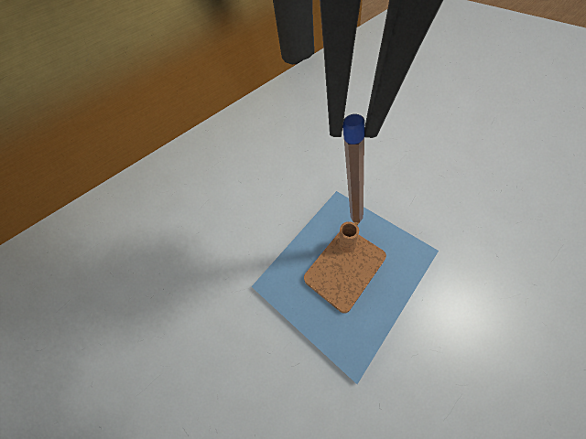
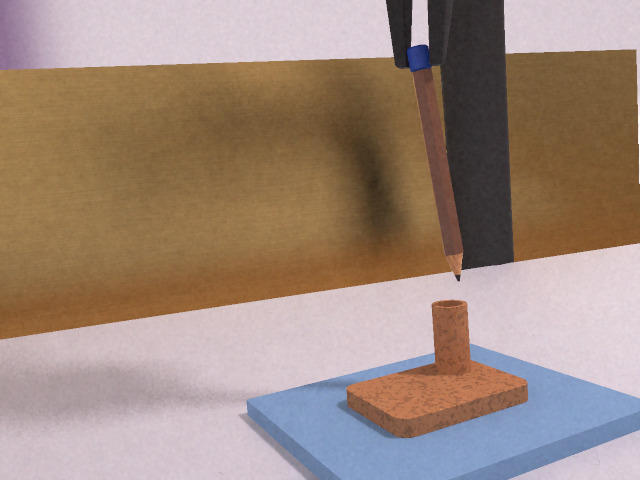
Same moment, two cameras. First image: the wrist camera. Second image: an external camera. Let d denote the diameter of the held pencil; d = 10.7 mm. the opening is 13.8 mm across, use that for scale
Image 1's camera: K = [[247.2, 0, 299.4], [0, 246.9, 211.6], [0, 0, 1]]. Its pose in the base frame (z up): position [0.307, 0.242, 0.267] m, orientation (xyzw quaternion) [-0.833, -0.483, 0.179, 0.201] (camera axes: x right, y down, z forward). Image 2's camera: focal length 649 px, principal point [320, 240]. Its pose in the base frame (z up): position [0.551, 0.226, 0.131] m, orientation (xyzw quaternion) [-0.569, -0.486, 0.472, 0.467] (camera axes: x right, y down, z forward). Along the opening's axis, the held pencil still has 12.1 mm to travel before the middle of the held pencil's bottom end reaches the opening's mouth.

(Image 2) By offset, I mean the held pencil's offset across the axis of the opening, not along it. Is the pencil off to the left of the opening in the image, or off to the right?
It's off to the right.
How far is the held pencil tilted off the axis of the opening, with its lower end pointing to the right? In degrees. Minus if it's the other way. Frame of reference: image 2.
6.4
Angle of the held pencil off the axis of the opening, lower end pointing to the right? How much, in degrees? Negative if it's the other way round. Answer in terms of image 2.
6.4
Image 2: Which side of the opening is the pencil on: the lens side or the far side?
the lens side
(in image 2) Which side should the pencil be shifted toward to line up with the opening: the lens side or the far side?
the far side
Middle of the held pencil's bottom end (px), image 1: [356, 224]
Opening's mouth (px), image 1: [349, 230]
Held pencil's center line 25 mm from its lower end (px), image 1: [356, 211]
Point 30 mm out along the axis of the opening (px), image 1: [351, 214]
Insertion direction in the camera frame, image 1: [0.10, 0.51, 0.86]
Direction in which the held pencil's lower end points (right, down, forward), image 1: [0.21, 0.48, 0.85]
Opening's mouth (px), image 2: [449, 303]
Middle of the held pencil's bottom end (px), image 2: [458, 281]
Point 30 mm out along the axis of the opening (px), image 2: [445, 246]
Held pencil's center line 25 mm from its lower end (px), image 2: [450, 233]
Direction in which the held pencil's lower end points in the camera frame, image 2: [0.19, 0.98, 0.10]
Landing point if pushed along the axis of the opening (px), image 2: [460, 304]
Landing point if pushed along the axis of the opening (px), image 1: [355, 230]
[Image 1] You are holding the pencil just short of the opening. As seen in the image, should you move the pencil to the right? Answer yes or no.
No
